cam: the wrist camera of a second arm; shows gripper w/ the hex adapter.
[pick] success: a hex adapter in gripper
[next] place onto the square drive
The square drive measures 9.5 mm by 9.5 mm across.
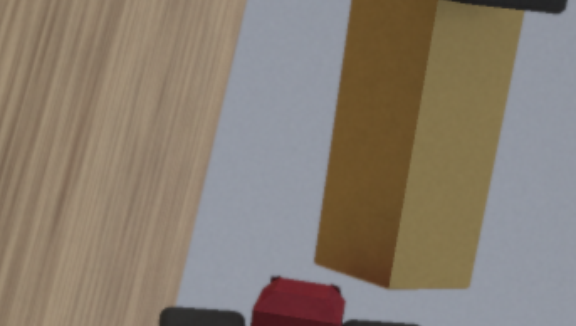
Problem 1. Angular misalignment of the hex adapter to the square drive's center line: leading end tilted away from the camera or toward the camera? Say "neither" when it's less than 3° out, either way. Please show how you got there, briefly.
Leading end at (392, 264)
20 mm back along its center line: (421, 95)
If it were straight, that would be at (421, 94)
The difference has a component of 0.8 px toward the camera
At about 1.0 px/mm, that's 0.8 / 1.0 = 0.8 mm
Its tail end leans asin(0.8 / 20) = 2° that way, so its leading end points away from the camera
Final answer: neither
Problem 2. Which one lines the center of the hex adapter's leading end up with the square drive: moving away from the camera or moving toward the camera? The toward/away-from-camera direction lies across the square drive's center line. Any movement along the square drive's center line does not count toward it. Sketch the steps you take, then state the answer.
Leading end at (392, 264), square drive at (302, 287)
Gap along the axis ≈ 0.6 mm
Pushed straight on, it lands at (391, 268)
Its miss has a component of 31.7 px away from the camera
Scale that way ≈ 2.29 px/mm
Offset = 31.7 / 2.29 = 13.8 mm
Final answer: Toward
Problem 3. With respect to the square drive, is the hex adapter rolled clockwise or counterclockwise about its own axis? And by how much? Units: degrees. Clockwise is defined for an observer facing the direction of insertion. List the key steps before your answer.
Across its leading end, its midline runs from (318, 252) to (468, 276)
Matched to the square drive, that would run from (317, 252) to (468, 276)
So it's rolled about 0°
Final answer: 0°
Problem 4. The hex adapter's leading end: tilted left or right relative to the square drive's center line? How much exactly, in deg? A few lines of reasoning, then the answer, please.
Leading end at (392, 264)
20 mm back along its center line: (421, 95)
If it were straight, that would be at (421, 94)
The difference has a component of 0.1 px left
At about 8.93 px/mm, that's 0.1 / 8.93 = 0.0 mm
Its tail end leans asin(0.0 / 20) = 0° that way
Final answer: 0°
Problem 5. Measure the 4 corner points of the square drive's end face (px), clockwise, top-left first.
(272, 273), (340, 284), (335, 303), (262, 291)
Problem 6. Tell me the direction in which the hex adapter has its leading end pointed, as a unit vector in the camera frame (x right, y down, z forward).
[-0.11, 0.91, 0.39]
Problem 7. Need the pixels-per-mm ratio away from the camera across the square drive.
2.6
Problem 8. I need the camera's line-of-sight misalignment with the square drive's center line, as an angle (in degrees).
74°
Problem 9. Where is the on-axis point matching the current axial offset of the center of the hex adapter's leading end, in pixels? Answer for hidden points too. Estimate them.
(303, 282)
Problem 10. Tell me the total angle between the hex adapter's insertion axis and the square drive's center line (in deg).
2°
